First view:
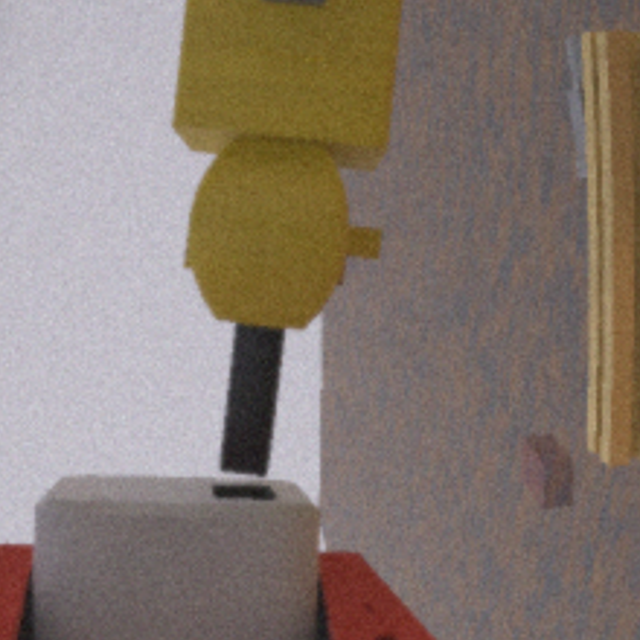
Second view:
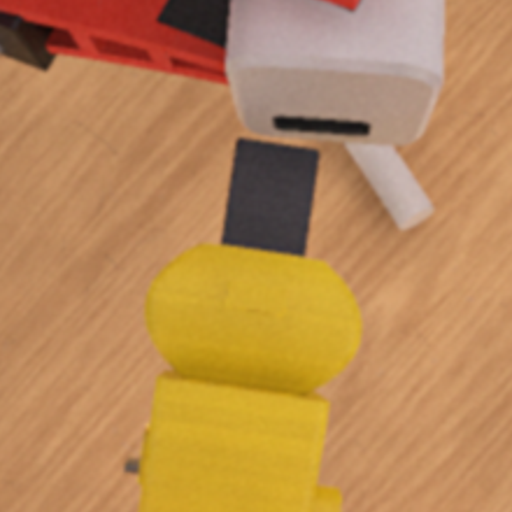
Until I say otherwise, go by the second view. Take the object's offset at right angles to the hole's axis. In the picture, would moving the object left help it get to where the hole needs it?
No
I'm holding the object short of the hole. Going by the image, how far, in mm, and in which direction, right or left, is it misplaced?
5 mm, left
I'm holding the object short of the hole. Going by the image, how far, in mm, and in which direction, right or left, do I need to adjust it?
5 mm, right
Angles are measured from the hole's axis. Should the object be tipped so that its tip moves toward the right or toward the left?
Its tip should move toward the left.
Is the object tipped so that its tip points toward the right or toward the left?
Its tip points toward the right.
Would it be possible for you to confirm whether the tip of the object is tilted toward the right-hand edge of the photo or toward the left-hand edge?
It is tilted toward the right-hand edge.
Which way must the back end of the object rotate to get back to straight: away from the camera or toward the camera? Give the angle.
Toward the camera, 5°
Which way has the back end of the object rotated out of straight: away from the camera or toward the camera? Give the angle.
Away from the camera, 5°
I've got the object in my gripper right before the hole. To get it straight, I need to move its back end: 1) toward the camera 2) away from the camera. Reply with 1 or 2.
1
